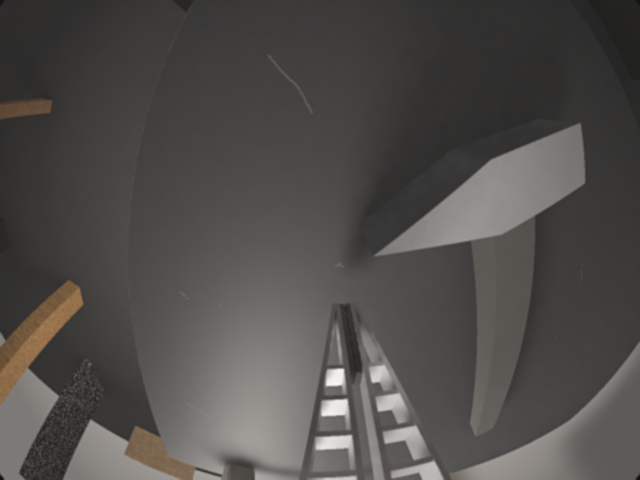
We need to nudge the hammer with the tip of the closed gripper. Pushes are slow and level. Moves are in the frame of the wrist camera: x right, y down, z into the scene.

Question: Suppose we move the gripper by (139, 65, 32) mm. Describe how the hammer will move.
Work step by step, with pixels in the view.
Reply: The push goes from (344, 310) to (522, 364).
In the view, it goes mostly right.
The center of mass is at (510, 227). Projected to the push's height, it's at (506, 225).
The push's line passes below the center of mass.
Pushing right, below the center of mass, turns it counterclockwise.
Answer: It slides, and turns counterclockwise by about 15° (seen from above).

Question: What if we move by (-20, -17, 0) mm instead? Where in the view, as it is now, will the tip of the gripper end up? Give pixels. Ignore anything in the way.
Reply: (288, 264)
